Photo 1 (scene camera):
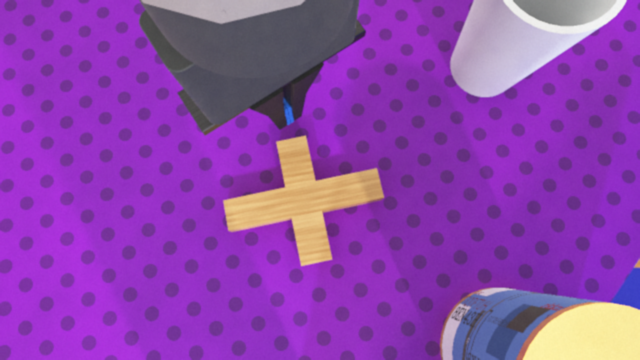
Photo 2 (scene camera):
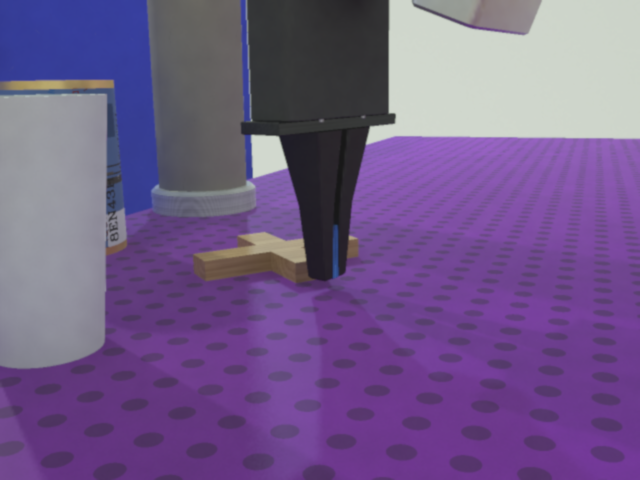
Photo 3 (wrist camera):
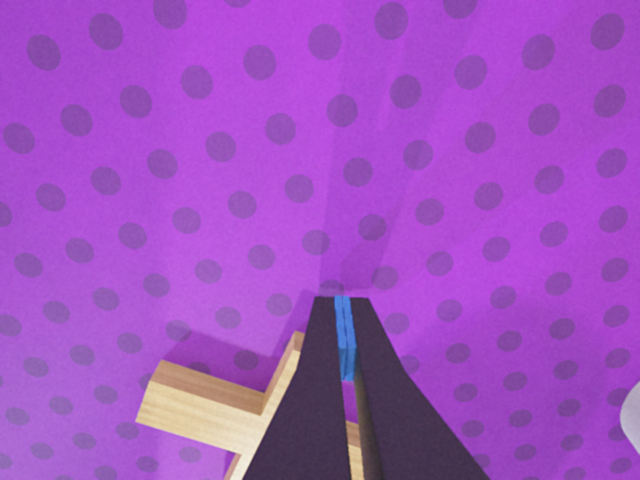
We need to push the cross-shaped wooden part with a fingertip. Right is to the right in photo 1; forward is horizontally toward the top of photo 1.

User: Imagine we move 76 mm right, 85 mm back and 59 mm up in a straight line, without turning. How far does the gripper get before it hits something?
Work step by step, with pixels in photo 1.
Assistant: Path of the gripper's tip: [286, 116] to [427, 240]
Height above the table: 6 mm to 66 mm
Nothing is in the way.
Answer: All the way
